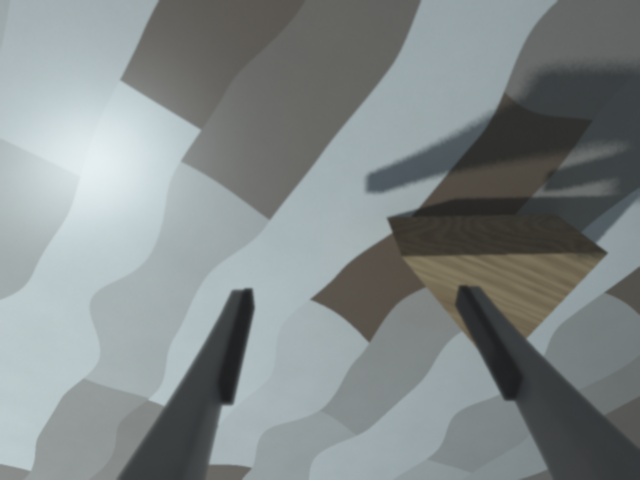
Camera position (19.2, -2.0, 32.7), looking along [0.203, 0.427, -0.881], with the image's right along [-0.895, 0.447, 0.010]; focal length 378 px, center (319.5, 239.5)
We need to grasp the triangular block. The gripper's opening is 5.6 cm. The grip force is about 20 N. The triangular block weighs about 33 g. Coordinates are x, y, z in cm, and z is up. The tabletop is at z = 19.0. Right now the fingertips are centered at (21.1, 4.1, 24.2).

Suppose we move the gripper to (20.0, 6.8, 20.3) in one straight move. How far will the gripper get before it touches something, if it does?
About 2.7 cm

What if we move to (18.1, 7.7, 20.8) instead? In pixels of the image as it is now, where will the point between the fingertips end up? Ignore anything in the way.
(456, 281)

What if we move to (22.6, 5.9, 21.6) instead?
(329, 303)

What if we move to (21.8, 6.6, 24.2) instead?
(367, 362)

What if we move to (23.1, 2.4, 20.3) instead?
(274, 217)

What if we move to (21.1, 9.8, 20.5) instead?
(401, 340)

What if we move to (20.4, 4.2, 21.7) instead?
(367, 245)
